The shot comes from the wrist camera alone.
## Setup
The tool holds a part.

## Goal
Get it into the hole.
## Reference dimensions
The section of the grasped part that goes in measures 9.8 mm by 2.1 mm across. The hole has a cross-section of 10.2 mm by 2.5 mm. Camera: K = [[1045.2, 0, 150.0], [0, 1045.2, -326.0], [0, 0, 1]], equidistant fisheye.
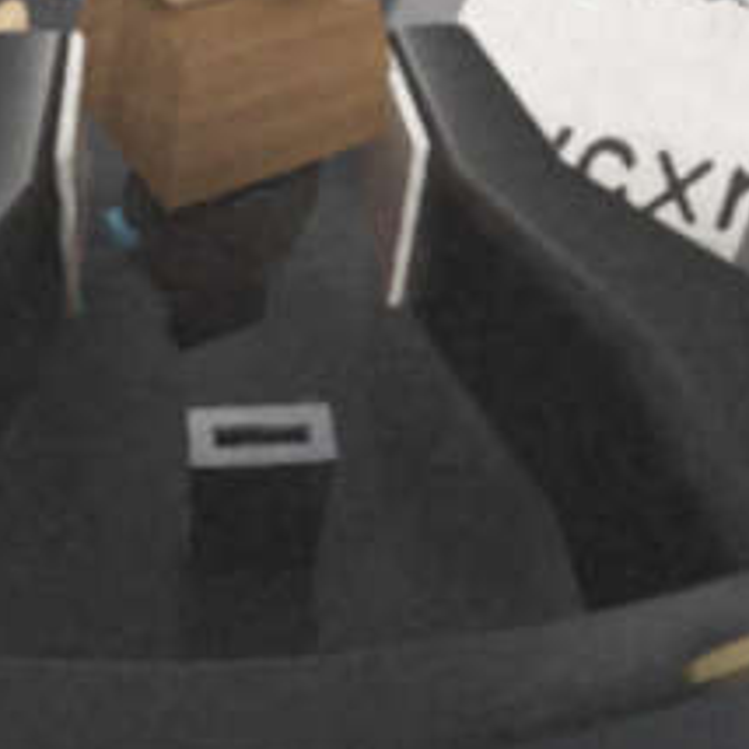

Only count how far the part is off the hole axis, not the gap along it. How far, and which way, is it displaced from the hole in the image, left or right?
6 mm left
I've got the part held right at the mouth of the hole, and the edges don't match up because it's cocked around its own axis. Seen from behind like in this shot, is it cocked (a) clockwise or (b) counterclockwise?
b
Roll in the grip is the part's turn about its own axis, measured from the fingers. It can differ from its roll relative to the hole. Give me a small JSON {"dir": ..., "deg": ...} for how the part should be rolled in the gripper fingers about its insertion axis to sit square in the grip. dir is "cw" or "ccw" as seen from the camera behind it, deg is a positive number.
{"dir": "cw", "deg": 26}
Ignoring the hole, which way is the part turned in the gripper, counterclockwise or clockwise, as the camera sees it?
It's turned counterclockwise in the gripper.
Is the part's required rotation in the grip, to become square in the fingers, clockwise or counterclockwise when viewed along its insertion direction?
Clockwise
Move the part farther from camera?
Yes
